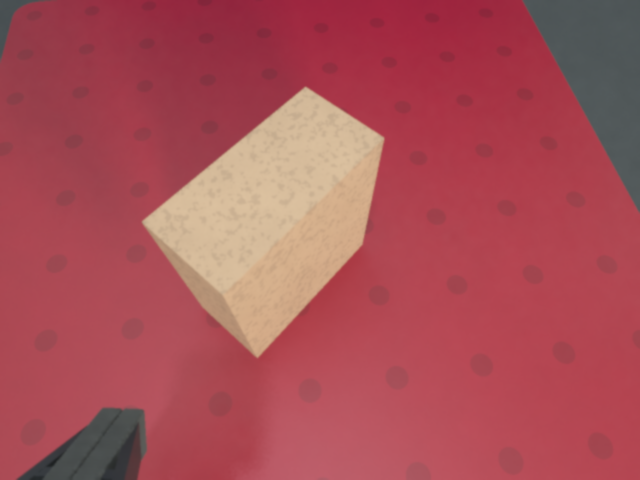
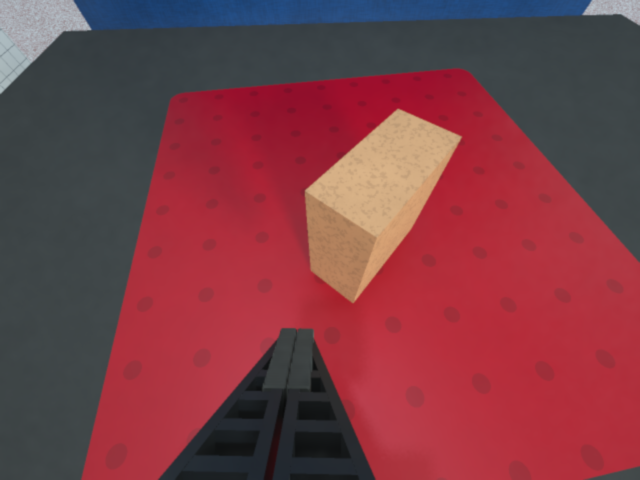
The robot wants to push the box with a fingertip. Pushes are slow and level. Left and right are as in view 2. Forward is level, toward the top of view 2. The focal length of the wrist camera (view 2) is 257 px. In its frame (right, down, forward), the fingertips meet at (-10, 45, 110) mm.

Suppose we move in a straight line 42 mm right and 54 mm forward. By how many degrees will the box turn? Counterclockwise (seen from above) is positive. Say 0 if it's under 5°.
14

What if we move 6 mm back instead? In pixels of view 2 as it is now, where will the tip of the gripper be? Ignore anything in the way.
(296, 361)
